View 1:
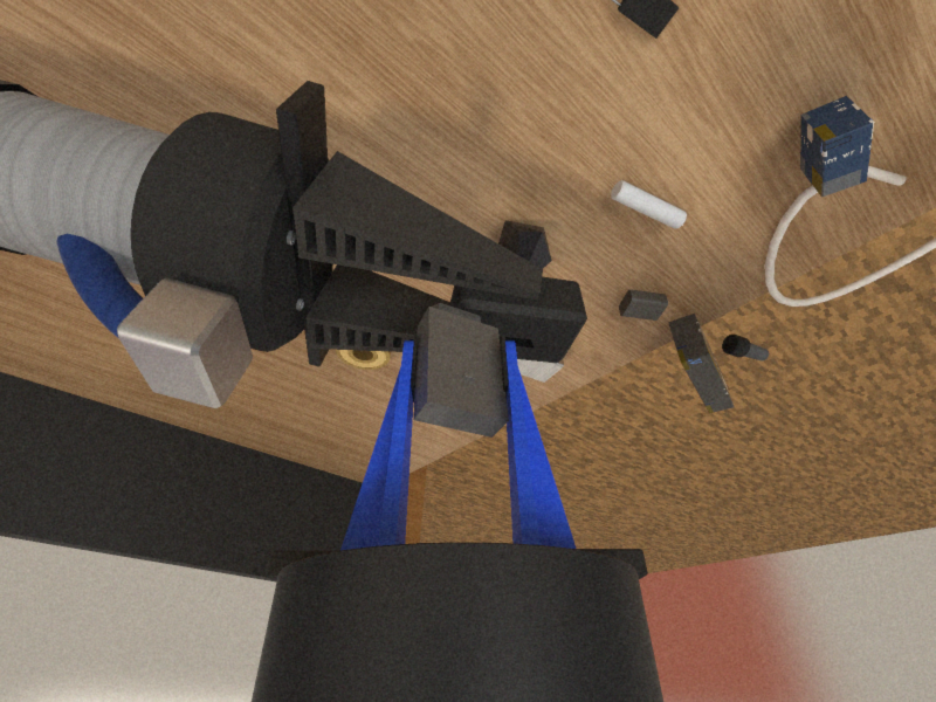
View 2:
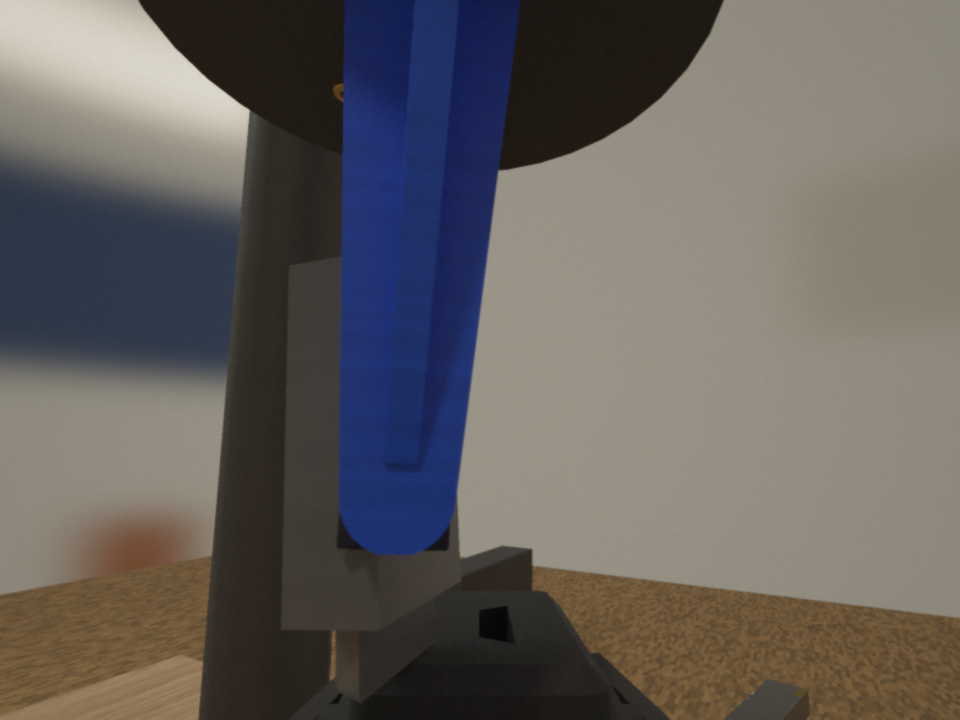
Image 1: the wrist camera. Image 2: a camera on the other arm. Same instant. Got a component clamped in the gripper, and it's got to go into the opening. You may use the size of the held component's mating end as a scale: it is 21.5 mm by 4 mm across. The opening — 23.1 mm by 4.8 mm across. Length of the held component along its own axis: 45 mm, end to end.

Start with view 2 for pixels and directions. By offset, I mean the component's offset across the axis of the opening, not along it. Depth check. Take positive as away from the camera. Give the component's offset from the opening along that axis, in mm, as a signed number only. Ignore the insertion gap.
-21.5
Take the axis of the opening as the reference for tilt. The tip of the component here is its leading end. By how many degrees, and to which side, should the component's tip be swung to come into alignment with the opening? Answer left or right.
3 degrees, left
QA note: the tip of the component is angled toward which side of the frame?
Right
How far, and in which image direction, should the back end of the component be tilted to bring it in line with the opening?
3° to the right
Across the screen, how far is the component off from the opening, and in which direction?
13.9 mm to the left
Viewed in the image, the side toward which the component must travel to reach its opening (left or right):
Right
